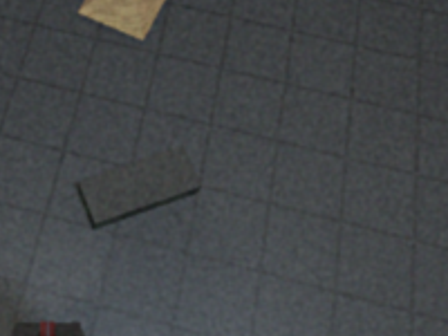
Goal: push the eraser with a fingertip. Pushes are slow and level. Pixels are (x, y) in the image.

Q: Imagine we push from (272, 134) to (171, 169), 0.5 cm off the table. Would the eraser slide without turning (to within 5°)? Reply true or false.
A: true
